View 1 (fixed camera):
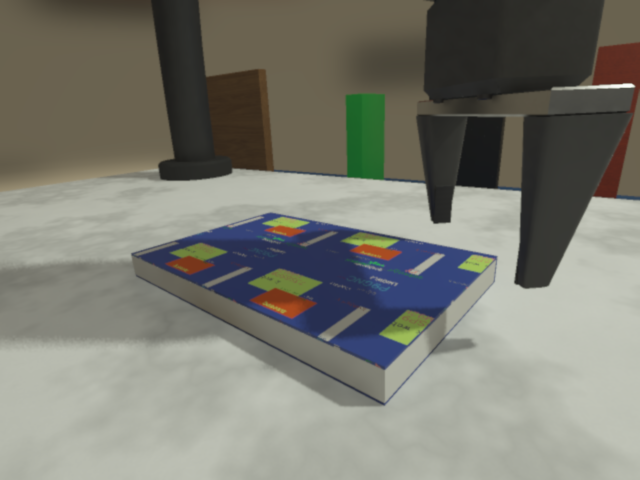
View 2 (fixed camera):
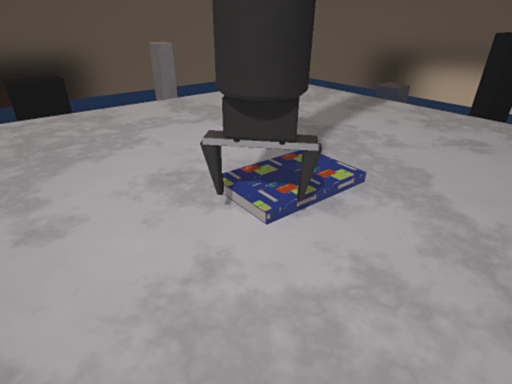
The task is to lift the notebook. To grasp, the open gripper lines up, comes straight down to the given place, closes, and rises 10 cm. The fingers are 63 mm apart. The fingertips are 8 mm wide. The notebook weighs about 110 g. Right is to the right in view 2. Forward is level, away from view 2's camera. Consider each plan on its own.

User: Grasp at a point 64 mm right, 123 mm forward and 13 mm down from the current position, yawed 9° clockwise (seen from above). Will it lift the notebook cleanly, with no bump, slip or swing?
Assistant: No.

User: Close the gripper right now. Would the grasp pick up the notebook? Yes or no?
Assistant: No
